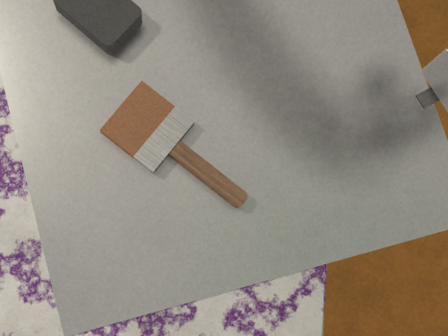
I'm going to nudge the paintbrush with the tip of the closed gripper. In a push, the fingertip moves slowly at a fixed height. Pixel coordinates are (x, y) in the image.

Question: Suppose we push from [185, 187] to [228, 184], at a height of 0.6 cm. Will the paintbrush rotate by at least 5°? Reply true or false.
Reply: true
